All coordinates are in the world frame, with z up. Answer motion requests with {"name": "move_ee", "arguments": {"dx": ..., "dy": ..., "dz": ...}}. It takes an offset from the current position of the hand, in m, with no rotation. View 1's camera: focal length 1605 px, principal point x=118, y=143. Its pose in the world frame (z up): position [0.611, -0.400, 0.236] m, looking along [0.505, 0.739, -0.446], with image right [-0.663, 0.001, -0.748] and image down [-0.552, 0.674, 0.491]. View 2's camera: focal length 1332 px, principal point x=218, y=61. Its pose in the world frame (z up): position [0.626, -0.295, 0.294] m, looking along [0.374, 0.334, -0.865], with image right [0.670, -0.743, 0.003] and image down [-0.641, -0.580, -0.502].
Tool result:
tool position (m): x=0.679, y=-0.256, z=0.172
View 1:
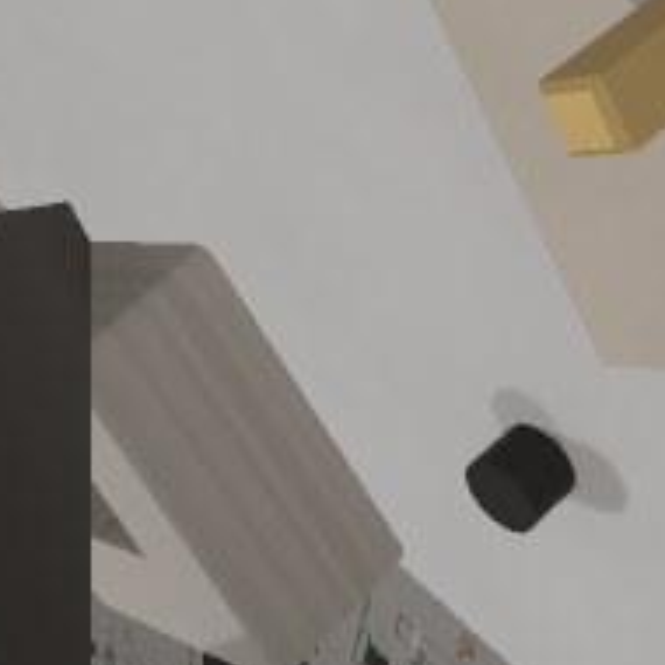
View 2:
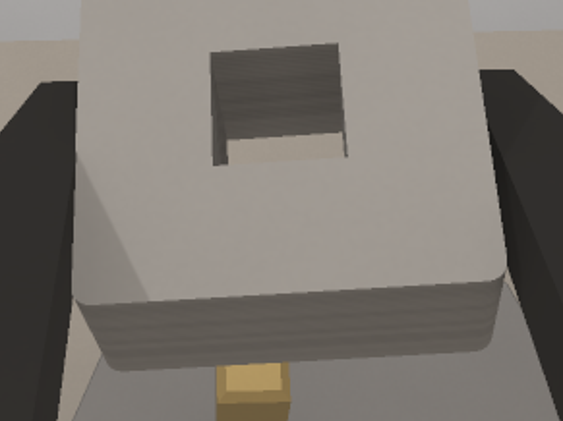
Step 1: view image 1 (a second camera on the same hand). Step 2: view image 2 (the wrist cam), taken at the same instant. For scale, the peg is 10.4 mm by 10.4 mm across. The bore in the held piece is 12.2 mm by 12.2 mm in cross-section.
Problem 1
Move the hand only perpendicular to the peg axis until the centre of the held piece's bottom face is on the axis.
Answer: {"name": "move_ee", "arguments": {"dx": -0.001, "dy": 0.002, "dz": 0.000}}
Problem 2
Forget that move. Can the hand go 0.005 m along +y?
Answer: {"name": "move_ee", "arguments": {"dx": 0.000, "dy": 0.005, "dz": 0.000}}
